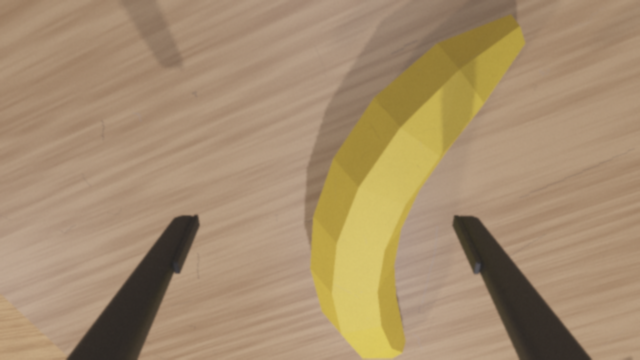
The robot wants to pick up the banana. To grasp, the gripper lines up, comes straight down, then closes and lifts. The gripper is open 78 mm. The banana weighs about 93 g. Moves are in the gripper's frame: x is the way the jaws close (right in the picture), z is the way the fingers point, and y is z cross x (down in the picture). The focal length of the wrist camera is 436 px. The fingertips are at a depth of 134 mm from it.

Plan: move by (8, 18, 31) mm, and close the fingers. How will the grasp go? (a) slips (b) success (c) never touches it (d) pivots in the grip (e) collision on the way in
b

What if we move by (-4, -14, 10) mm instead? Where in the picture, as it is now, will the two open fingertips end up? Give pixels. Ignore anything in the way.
(187, 163) and (438, 163)
